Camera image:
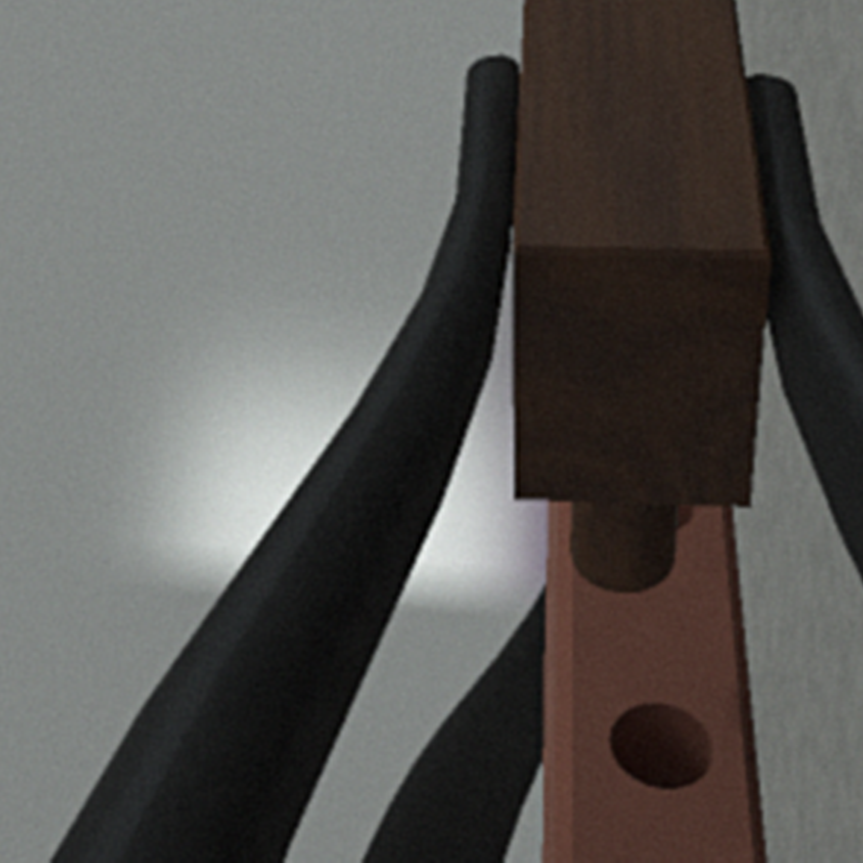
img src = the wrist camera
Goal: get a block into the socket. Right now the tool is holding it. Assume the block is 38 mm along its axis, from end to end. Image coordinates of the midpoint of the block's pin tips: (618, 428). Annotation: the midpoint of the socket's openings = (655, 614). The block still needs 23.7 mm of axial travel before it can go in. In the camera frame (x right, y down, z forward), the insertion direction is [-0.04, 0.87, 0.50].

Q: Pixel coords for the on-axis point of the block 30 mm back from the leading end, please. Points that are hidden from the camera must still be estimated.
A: (628, 132)
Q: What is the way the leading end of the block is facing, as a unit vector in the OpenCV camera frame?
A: [0.03, 0.86, 0.51]
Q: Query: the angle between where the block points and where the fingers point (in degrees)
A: 89°
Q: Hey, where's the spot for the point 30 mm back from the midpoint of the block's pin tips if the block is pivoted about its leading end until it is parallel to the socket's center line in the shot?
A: (655, 129)
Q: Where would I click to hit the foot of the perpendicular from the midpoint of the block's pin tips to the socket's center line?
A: (683, 414)
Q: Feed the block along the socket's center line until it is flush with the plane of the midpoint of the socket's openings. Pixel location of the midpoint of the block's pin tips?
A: (594, 629)
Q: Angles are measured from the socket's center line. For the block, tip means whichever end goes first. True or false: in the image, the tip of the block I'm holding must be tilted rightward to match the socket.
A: False
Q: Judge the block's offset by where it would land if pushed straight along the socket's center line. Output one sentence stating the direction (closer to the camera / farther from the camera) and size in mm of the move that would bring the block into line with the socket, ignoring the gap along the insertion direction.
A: Move it 3.0 mm farther from the camera.
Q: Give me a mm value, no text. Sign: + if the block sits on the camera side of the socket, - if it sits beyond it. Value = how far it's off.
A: 3.0
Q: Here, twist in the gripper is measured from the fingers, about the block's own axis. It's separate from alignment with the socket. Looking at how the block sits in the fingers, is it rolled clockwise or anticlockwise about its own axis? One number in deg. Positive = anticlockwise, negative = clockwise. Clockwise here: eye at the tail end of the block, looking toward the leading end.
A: 0
